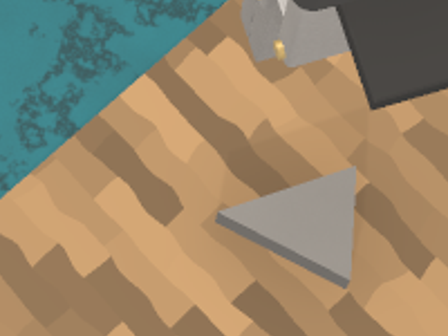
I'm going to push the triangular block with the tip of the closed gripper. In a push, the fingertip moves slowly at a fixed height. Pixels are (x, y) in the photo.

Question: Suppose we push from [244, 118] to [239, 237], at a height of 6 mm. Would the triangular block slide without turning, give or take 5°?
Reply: No.
